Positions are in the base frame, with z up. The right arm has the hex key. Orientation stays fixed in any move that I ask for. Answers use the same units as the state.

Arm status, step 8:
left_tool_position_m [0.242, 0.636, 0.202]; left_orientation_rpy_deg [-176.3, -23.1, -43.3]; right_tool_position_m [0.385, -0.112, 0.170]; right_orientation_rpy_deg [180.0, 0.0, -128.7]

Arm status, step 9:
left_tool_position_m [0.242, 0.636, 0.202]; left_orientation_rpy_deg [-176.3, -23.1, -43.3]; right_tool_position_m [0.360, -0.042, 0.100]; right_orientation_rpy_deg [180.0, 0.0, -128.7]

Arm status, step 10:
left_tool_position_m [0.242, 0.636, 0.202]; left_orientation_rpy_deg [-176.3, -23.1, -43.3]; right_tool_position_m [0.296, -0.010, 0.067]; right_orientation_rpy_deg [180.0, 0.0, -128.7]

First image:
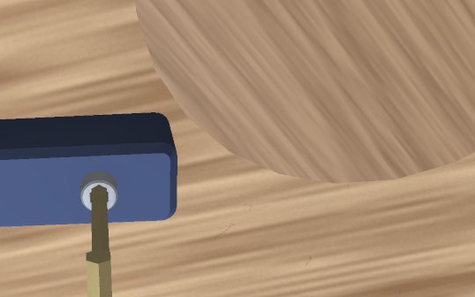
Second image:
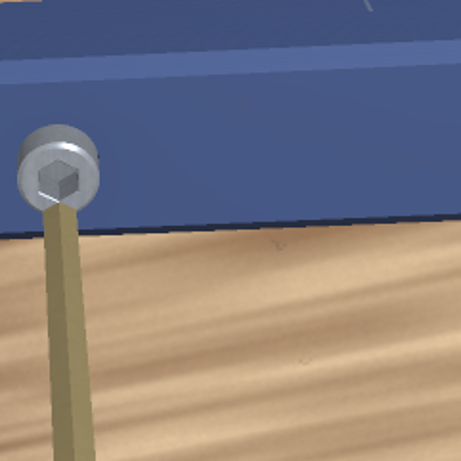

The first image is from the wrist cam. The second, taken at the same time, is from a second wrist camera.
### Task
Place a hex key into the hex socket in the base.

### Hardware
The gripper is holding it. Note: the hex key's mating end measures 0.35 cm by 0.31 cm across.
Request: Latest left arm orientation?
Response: [-176.3, -23.1, -43.3]
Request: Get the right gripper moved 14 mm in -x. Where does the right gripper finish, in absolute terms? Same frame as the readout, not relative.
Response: [0.282, -0.010, 0.067]
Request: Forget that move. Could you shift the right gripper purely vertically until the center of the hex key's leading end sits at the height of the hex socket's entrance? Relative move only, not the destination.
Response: [0.000, 0.000, -0.002]
